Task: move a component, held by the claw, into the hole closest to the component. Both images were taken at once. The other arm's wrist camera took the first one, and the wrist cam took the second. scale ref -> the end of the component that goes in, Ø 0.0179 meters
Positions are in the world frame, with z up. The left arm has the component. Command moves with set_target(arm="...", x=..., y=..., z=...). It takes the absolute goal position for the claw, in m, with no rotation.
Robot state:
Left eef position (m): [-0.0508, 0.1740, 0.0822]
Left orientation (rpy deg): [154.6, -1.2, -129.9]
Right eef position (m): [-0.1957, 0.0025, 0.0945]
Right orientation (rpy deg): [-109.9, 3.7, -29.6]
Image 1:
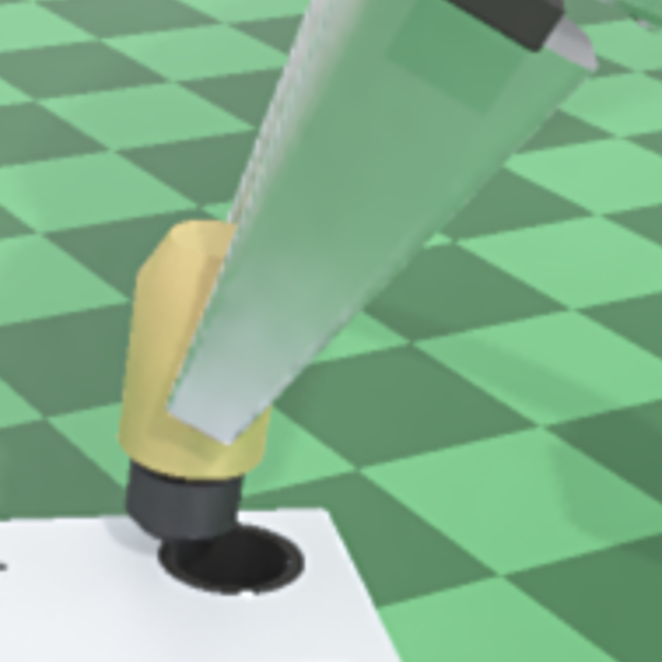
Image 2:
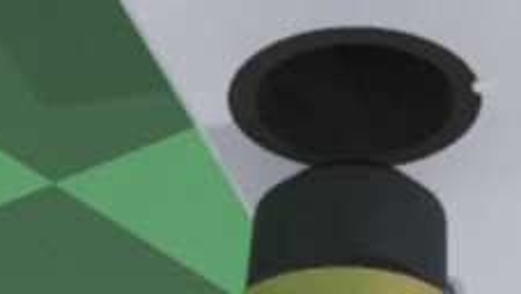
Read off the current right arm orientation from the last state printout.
[-109.9, 3.7, -29.6]
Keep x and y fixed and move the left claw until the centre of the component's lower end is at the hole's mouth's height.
set_target(arm="left", x=-0.0508, y=0.1740, z=0.0775)
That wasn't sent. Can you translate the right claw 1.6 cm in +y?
set_target(arm="right", x=-0.1957, y=0.0185, z=0.0945)
